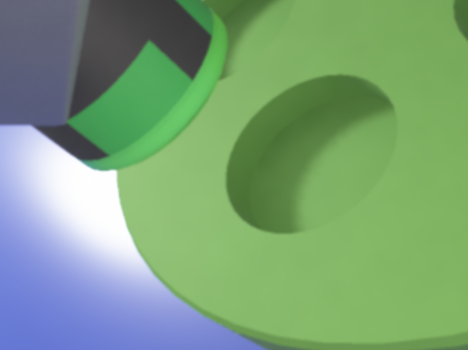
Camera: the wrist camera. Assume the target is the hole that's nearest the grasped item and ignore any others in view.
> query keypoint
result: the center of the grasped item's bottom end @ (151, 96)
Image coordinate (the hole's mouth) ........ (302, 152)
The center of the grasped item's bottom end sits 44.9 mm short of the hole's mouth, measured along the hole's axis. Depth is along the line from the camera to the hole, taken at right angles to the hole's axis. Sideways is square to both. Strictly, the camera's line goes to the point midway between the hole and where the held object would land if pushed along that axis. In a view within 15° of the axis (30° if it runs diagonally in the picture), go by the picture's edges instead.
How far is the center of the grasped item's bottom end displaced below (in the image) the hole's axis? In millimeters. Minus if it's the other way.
10.6
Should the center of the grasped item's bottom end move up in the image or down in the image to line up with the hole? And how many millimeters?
10.6 mm up
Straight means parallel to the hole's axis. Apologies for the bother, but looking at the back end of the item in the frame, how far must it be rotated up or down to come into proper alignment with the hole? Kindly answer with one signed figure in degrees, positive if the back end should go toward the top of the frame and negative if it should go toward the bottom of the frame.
-3°
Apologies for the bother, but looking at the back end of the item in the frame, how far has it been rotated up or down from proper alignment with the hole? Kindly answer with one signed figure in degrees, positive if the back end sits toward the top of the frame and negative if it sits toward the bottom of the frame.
+3°
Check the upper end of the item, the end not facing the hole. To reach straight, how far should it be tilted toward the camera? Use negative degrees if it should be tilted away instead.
5°
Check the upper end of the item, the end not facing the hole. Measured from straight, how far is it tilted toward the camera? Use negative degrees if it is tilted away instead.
-5°
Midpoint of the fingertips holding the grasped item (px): (20, 34)
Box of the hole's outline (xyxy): [225, 74, 397, 233]
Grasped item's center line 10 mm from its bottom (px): (117, 67)
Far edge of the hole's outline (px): (253, 116)
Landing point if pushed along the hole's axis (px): (276, 191)
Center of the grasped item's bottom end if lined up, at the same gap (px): (180, 49)
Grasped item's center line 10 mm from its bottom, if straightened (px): (117, 70)
